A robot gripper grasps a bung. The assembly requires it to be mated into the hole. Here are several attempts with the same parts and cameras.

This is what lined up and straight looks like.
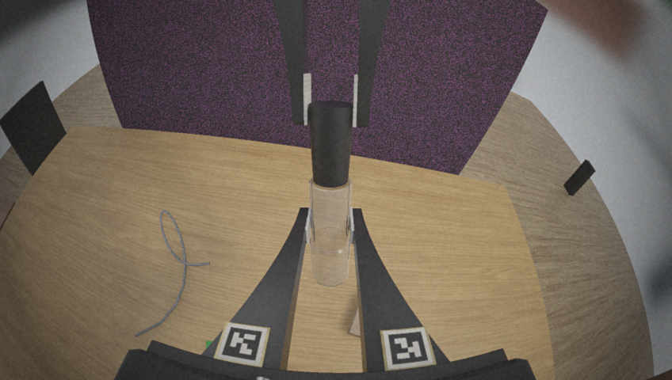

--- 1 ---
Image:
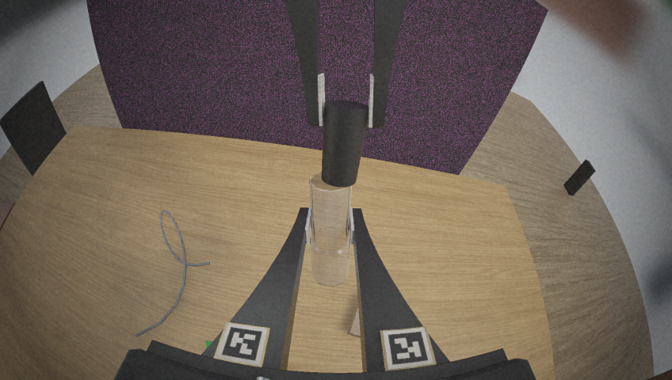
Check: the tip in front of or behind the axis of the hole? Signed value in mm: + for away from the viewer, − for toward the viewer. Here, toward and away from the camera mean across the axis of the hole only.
1
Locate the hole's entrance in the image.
[330, 180]

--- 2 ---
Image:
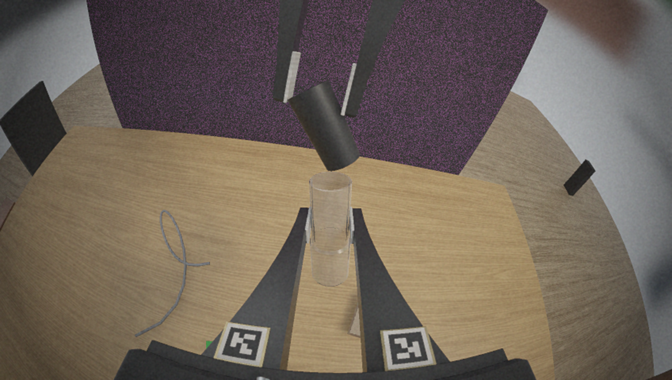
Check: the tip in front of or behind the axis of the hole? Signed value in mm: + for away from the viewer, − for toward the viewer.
-1
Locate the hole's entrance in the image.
[330, 180]
